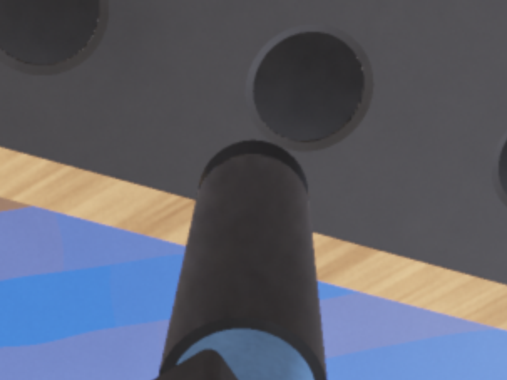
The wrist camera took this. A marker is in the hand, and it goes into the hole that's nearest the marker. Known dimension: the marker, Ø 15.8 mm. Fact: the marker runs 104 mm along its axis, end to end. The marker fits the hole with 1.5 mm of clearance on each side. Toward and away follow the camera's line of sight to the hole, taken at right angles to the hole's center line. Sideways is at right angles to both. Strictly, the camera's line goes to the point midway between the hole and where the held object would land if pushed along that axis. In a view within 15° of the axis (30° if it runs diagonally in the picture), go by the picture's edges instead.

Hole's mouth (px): (309, 89)
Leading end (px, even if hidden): (253, 192)
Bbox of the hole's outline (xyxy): [253, 33, 365, 143]
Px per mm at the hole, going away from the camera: 5.7
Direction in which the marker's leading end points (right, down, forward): [0.05, -0.38, 0.92]
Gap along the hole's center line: 33.4 mm
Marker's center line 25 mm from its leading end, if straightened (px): (280, 263)
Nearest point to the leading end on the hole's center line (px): (351, 156)
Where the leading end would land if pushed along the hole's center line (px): (225, 120)
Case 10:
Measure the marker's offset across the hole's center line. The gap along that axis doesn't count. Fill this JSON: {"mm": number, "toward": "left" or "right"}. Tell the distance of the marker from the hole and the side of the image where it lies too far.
{"mm": 14.8, "toward": "left"}
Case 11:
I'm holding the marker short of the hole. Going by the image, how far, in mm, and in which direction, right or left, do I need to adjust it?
14.8 mm, right
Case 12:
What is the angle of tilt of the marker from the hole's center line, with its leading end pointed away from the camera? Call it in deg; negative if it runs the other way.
10
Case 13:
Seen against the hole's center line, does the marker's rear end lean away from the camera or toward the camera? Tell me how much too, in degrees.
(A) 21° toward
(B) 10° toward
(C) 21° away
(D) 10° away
B
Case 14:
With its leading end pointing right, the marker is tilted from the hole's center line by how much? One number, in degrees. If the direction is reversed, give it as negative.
5
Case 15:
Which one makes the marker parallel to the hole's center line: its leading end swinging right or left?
Left
